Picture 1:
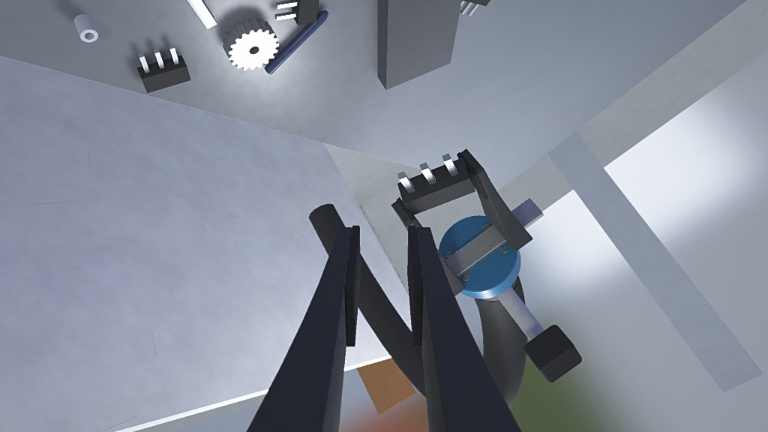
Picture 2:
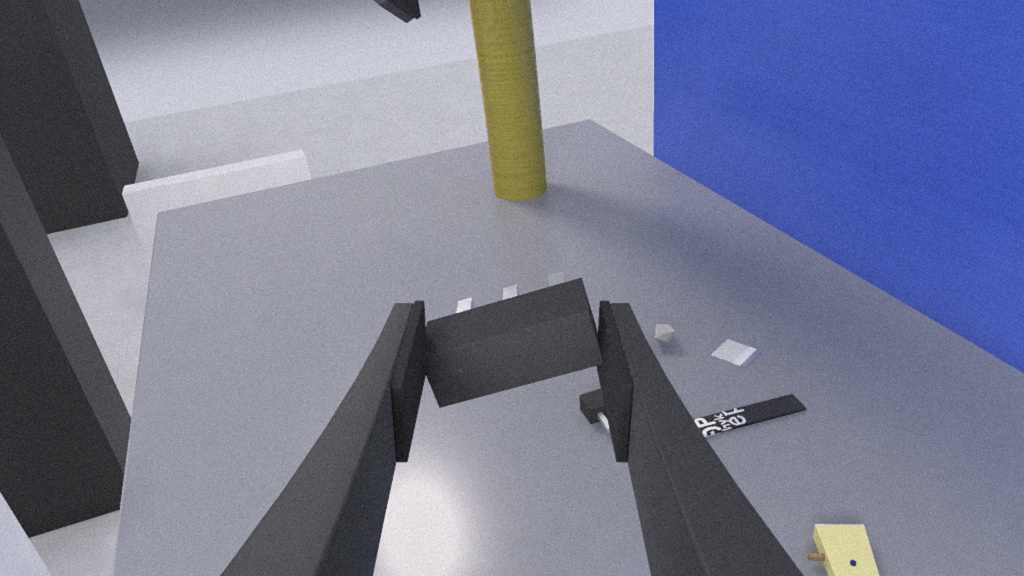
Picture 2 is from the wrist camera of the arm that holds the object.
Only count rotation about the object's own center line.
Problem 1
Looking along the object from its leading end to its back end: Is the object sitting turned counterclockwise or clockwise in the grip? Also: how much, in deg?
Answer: 17° clockwise

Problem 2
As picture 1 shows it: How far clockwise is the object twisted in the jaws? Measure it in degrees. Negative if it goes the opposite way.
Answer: +17
